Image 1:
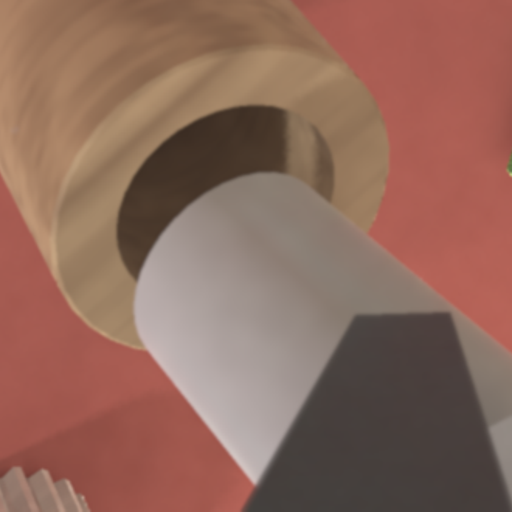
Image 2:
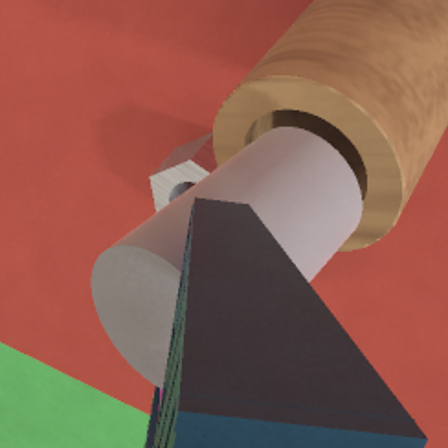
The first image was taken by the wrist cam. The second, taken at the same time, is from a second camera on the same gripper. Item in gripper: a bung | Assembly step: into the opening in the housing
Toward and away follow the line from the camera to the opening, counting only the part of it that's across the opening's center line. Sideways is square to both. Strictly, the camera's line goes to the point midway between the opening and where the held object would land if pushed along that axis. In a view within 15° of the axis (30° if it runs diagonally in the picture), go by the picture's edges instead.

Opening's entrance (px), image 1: [228, 206]
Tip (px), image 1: [234, 271]
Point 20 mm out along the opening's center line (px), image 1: [311, 328]
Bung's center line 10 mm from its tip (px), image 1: [290, 329]
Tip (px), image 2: [304, 185]
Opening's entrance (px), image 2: [303, 167]
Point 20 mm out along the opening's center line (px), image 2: [255, 236]
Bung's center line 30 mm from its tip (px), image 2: [197, 284]
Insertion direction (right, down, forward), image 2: [0.48, -0.41, 0.77]
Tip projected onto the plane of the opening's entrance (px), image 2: [319, 163]
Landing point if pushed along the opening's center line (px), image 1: [208, 232]
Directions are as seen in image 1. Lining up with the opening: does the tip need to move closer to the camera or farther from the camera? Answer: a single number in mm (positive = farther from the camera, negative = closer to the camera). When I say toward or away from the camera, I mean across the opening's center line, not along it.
-1.4
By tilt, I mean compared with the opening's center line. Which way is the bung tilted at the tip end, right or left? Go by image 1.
Left
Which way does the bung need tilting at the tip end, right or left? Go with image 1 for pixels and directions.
Right
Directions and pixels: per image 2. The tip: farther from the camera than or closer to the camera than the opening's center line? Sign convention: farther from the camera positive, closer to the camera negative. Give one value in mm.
-2.8
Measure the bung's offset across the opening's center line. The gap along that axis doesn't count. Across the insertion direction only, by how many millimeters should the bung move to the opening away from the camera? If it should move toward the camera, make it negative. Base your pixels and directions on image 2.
+2.8 mm
